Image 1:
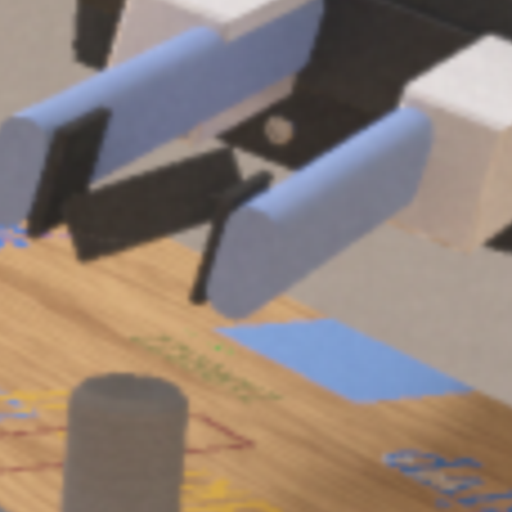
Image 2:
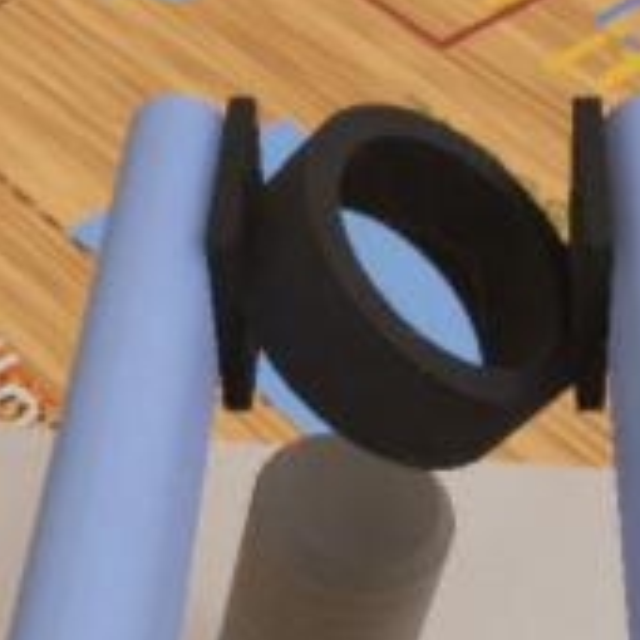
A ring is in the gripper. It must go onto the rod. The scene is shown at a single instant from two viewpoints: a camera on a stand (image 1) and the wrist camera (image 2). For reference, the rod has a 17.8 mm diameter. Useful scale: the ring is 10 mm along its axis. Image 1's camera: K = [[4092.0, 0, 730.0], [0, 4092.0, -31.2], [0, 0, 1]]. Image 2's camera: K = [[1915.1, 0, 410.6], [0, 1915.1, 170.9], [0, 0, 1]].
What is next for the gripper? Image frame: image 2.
Swing the ring's top 25.4 deg left, pivoting on its bottom. Move the ring 2.5 mm right and 2.8 mm away from the camera. Then guide it straight on.
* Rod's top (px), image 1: (130, 386)
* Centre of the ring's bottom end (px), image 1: (165, 235)
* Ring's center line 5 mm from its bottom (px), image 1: (155, 203)
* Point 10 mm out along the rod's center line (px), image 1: (135, 321)
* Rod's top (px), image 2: (358, 496)
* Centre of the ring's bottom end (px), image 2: (375, 318)
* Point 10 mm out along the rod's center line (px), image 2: (380, 417)
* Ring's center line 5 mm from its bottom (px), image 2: (414, 283)
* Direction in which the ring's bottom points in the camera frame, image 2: [-0.60, 0.58, 0.55]
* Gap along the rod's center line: 23.1 mm
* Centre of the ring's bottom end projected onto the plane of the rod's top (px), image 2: (323, 512)
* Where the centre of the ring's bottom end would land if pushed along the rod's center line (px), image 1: (154, 385)
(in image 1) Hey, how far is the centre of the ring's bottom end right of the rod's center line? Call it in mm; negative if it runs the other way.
3.5
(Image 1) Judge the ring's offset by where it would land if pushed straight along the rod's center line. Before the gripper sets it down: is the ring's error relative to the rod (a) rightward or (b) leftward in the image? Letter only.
a
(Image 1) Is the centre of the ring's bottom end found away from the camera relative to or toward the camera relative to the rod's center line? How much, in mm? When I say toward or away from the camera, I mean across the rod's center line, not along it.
Away, 1.2 mm
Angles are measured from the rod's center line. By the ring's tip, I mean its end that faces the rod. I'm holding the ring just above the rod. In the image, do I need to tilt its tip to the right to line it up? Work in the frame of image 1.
No
